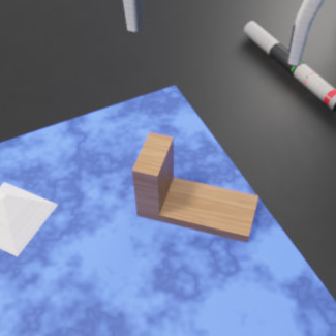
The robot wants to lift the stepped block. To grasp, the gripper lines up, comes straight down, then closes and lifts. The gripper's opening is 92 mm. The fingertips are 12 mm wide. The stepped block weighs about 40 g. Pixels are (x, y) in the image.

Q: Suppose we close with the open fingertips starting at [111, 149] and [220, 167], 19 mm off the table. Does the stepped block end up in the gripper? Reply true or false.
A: false
